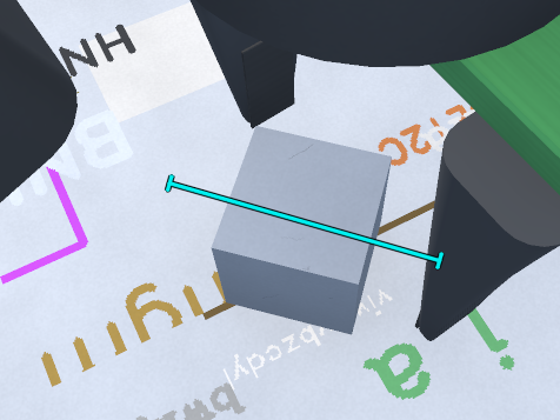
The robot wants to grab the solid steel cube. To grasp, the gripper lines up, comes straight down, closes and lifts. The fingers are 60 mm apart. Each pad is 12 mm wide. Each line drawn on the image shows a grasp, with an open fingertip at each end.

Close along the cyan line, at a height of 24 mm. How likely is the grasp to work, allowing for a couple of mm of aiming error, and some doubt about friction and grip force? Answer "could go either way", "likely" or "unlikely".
likely
